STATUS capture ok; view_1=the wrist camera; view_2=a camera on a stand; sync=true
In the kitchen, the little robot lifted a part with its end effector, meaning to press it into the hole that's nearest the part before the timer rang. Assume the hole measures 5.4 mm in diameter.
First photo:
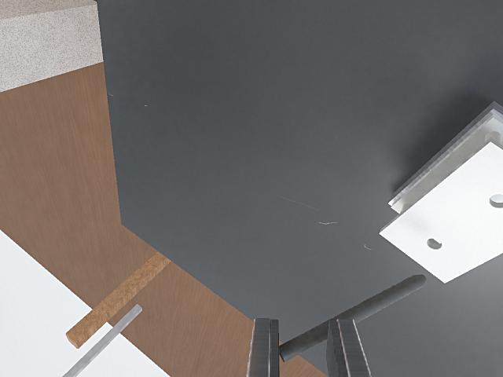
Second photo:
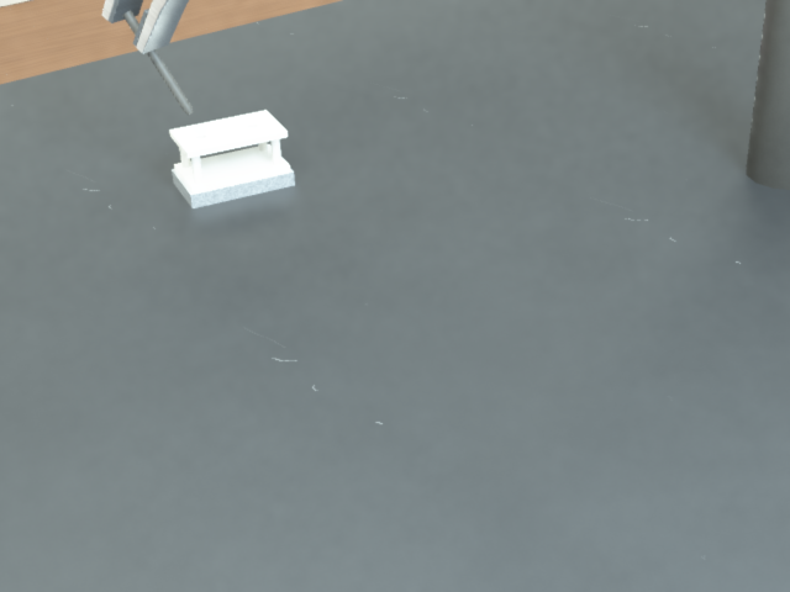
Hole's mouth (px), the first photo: (434, 244)
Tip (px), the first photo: (423, 277)
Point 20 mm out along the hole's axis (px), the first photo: (425, 278)
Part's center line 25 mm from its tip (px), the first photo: (370, 306)
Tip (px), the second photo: (190, 113)
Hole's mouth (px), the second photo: (201, 136)
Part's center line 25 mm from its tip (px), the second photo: (165, 73)
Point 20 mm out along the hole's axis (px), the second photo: (196, 102)
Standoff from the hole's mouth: 15 mm
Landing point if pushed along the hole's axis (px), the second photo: (194, 139)
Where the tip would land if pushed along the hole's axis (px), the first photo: (429, 252)

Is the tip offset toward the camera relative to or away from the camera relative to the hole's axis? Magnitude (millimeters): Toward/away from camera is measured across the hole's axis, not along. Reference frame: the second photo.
Toward, 3 mm

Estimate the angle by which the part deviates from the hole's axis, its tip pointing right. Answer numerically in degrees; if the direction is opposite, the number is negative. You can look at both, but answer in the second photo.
26

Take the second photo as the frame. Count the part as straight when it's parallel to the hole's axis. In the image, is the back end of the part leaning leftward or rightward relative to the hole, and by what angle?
Leftward, 26°

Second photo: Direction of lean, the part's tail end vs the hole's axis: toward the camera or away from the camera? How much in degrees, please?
Away, 23 degrees

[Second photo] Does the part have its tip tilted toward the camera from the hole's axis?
Yes
